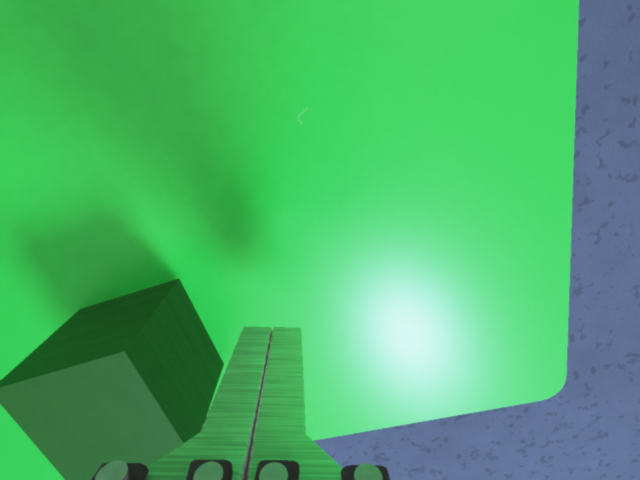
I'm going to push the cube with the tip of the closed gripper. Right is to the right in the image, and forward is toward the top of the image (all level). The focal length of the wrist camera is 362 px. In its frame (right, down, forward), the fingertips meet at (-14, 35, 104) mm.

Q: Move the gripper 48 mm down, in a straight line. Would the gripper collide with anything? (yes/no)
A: yes
